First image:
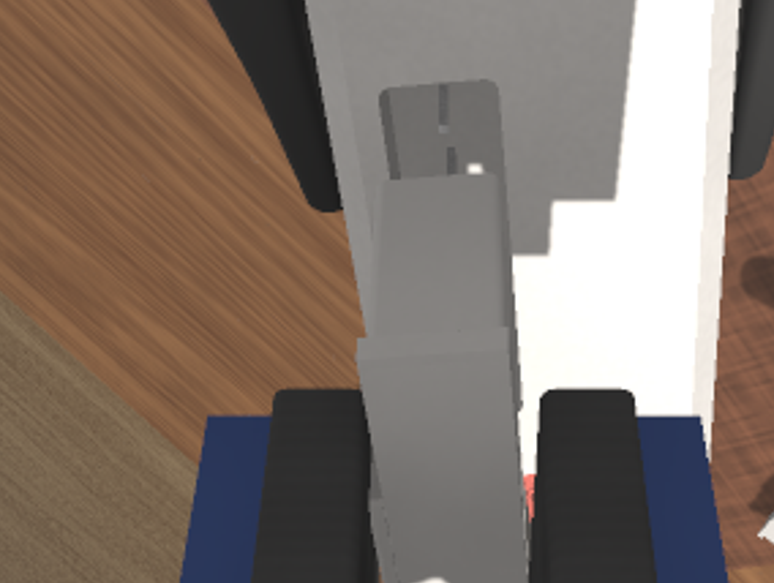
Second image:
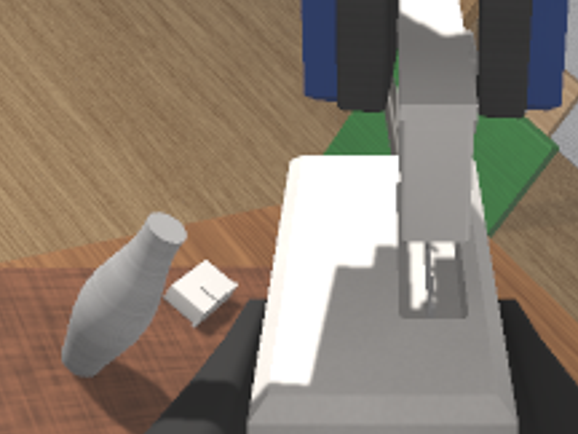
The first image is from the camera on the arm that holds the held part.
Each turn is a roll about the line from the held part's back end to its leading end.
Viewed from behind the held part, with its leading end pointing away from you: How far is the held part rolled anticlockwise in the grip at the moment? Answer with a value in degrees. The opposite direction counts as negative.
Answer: 5
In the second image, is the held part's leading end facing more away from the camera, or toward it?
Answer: Away
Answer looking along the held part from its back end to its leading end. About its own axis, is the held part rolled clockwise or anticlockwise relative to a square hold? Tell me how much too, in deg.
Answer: Anticlockwise, 5 degrees
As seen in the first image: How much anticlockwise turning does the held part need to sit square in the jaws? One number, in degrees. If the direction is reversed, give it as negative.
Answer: -5
